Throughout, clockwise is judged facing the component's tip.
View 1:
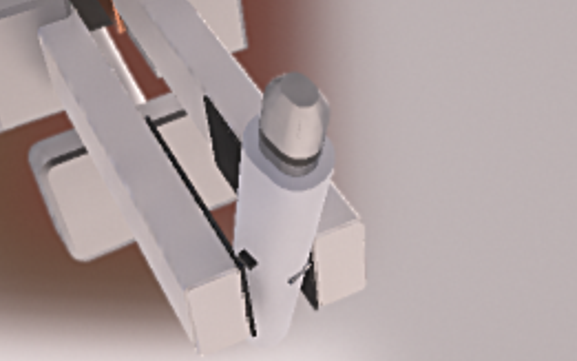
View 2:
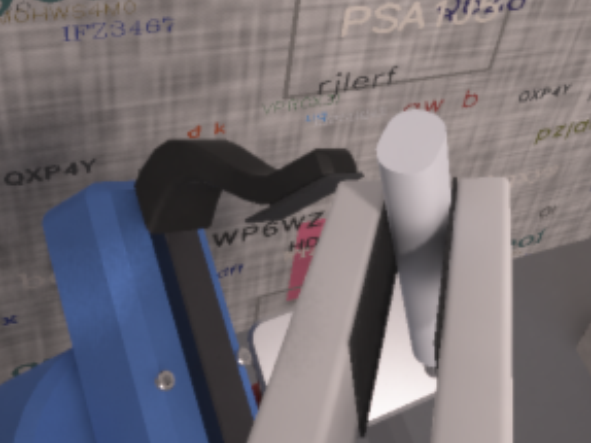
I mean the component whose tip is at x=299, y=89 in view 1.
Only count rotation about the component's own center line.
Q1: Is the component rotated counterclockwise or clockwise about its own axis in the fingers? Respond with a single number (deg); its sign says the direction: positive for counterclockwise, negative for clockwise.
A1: 19.8
